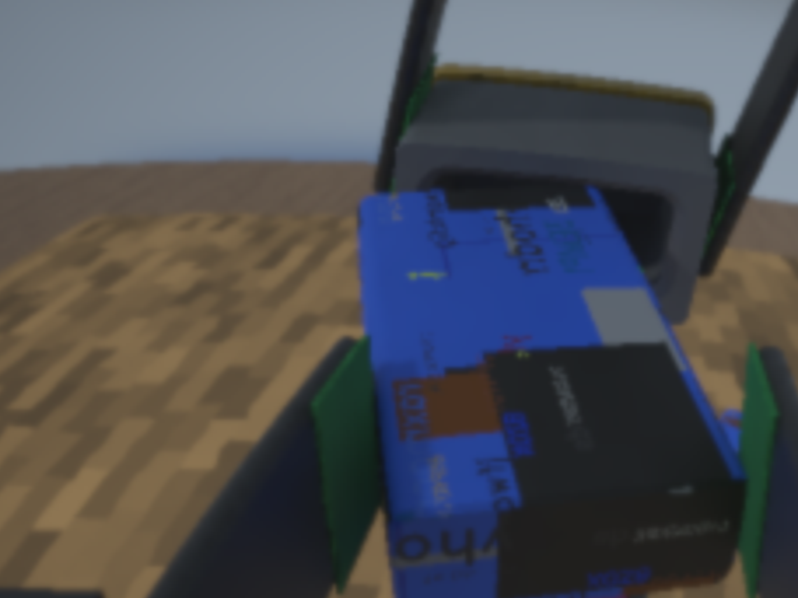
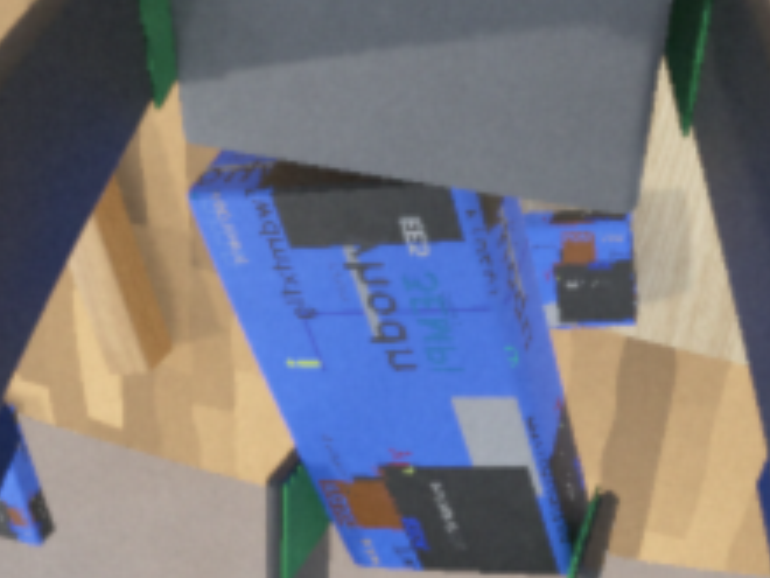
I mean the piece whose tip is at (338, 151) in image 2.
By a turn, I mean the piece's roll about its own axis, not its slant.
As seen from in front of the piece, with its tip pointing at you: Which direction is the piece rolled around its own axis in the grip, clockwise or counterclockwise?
Counterclockwise

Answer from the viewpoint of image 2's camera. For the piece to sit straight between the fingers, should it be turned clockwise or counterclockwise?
Clockwise

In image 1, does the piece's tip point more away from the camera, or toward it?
Away

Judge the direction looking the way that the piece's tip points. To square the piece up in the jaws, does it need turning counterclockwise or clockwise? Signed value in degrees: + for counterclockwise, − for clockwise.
5
